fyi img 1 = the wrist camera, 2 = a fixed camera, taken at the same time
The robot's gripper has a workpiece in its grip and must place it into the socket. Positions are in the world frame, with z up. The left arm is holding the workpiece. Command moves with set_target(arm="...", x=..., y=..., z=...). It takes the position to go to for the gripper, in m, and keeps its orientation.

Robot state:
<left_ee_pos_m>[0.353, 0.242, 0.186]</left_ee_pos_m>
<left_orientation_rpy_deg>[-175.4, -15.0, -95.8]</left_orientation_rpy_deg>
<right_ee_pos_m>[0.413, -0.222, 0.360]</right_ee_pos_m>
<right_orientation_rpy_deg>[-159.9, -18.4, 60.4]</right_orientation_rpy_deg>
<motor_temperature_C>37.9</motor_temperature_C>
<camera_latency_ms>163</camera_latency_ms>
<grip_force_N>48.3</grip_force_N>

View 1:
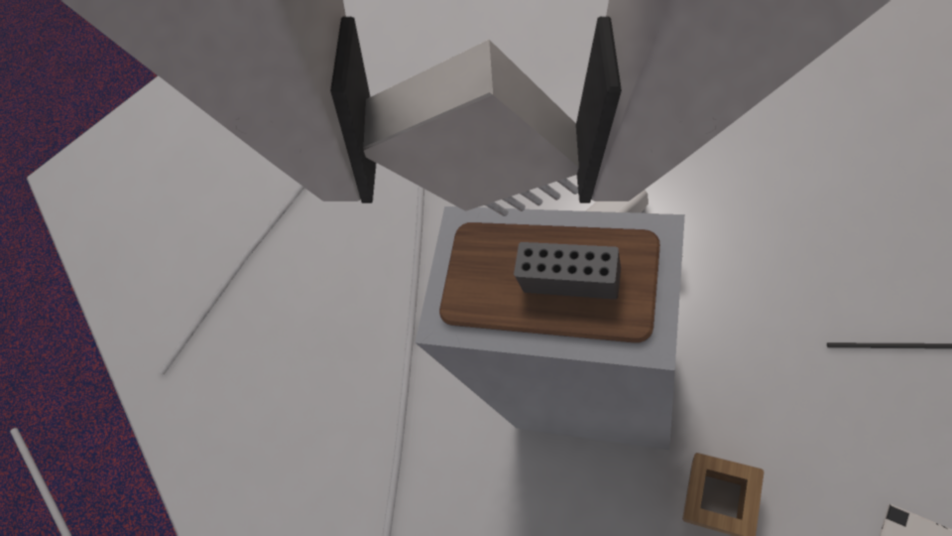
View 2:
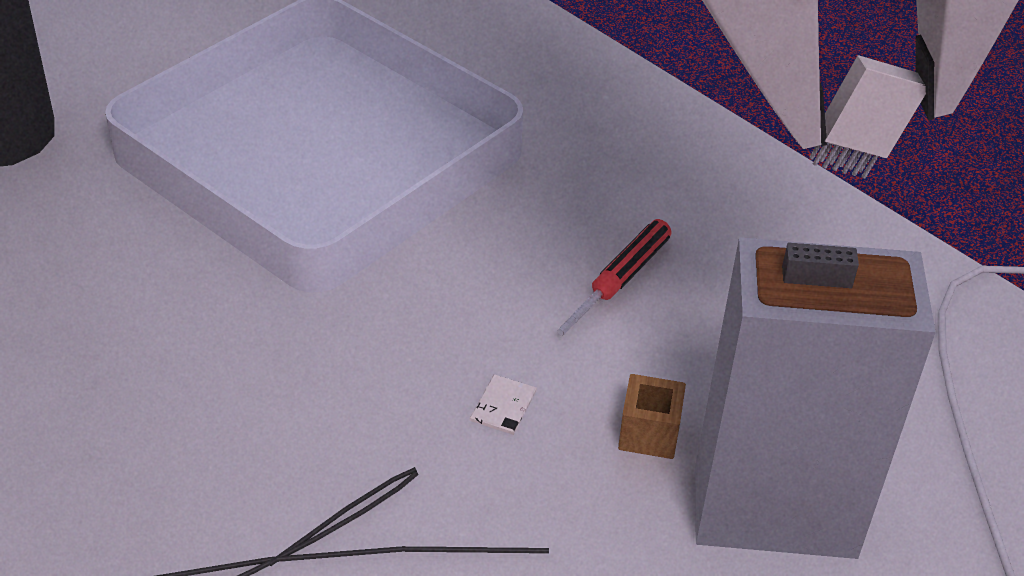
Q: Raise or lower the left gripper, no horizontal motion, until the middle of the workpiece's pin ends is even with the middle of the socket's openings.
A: set_target(arm="left", x=0.353, y=0.242, z=0.151)

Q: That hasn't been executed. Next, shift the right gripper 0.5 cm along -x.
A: set_target(arm="right", x=0.408, y=-0.222, z=0.360)
